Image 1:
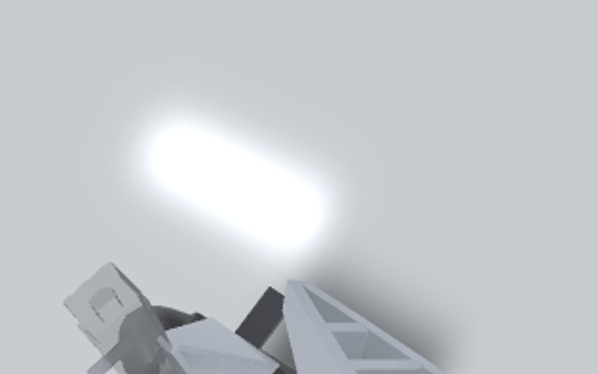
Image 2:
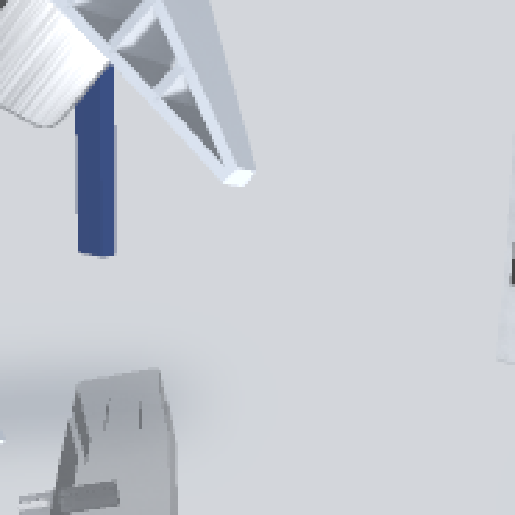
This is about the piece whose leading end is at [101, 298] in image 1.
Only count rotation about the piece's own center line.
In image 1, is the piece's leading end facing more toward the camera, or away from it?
toward

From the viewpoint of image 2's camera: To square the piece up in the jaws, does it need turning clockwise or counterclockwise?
clockwise
